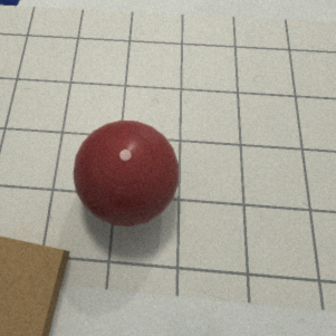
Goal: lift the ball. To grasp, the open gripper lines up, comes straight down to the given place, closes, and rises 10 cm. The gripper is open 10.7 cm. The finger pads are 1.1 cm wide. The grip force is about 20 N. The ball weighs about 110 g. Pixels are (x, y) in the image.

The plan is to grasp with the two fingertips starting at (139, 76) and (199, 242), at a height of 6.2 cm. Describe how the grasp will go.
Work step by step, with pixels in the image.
Way in: clear.
The fingers overlap it by 0.2 cm from their tips.
They meet a corner or a slope.
That's too steep for friction to hold.
Answer: It slips out as the fingers close.
